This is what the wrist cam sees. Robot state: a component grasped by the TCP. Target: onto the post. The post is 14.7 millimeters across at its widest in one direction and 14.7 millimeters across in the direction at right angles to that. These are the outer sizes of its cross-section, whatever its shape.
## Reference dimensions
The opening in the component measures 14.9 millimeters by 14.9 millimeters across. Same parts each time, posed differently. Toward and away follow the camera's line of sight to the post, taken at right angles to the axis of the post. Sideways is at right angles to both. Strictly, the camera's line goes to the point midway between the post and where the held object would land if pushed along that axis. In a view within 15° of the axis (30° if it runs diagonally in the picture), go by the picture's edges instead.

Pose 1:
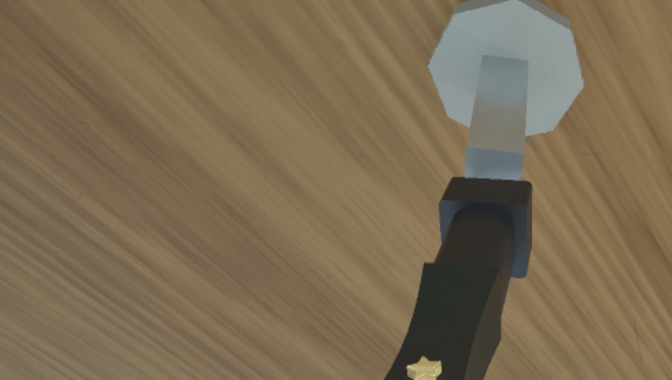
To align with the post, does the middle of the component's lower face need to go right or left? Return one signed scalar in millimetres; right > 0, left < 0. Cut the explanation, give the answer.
-0.9
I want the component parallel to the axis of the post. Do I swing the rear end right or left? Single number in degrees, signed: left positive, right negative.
-6
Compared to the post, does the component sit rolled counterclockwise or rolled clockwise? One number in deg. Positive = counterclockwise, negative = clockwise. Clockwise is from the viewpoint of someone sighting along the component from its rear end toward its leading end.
8
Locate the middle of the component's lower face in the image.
[492, 214]
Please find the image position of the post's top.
[492, 173]

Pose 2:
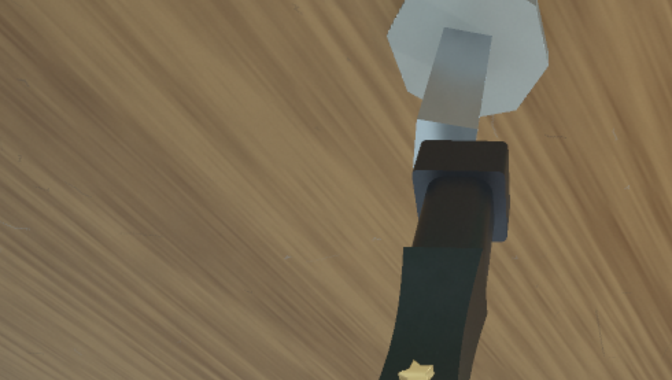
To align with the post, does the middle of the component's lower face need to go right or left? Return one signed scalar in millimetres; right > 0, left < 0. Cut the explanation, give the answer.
-6.6
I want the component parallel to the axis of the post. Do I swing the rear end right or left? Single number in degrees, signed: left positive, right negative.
-1
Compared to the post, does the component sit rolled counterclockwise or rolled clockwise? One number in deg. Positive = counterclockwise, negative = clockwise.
10
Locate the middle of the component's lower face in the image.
[467, 175]
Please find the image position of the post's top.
[444, 149]

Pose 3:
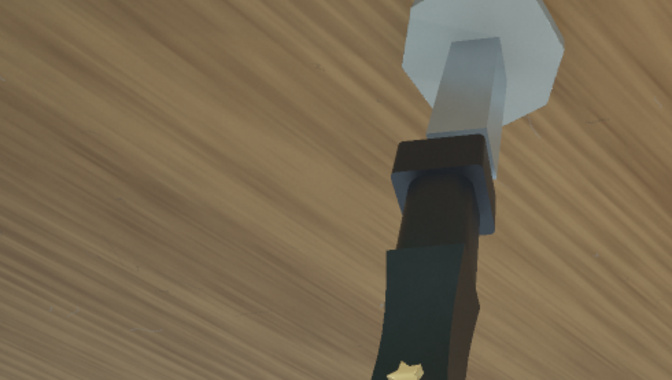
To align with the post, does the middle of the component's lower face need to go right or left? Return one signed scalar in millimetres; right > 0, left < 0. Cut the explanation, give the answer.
2.4
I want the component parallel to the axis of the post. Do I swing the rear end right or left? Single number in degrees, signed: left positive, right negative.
3
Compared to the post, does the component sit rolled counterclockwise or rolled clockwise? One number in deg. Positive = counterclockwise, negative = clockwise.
-1
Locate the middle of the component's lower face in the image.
[448, 172]
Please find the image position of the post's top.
[462, 156]

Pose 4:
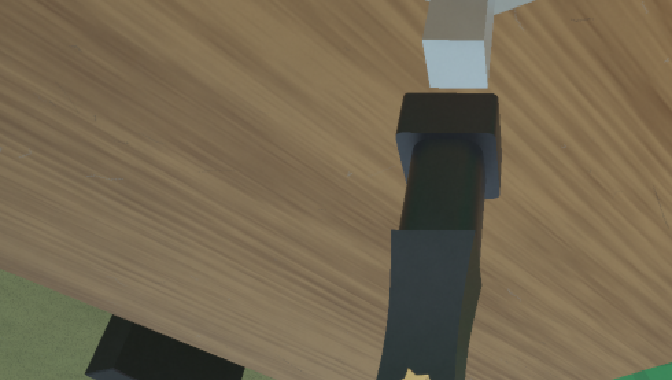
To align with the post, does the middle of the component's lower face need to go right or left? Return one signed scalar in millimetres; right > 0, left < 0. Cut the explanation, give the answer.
-1.6
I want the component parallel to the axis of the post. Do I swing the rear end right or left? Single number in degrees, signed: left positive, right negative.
0
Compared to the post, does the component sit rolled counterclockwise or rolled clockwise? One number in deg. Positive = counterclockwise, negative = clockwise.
0
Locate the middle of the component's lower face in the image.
[455, 127]
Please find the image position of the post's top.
[456, 65]

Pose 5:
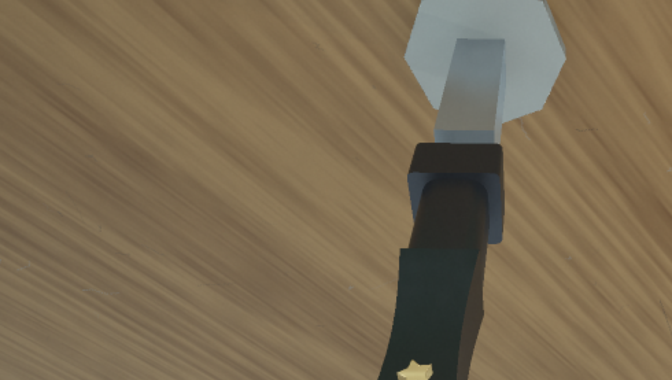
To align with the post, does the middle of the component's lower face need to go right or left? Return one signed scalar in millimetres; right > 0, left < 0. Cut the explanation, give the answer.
0.0
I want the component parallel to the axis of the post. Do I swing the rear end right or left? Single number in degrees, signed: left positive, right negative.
0
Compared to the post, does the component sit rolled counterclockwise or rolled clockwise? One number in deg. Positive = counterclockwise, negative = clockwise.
0
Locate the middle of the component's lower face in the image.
[461, 178]
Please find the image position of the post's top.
[465, 155]

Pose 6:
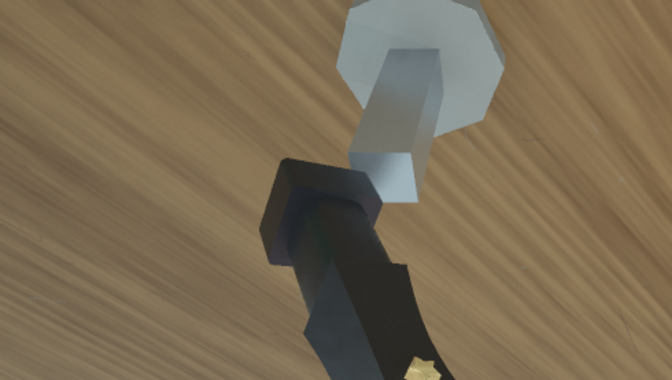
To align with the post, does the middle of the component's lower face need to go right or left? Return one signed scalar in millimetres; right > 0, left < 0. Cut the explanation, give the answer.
12.8
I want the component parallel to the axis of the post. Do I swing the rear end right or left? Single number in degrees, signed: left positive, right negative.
24
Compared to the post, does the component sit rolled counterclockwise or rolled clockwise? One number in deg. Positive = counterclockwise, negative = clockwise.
-29
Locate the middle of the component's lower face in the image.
[314, 202]
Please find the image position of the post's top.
[383, 178]
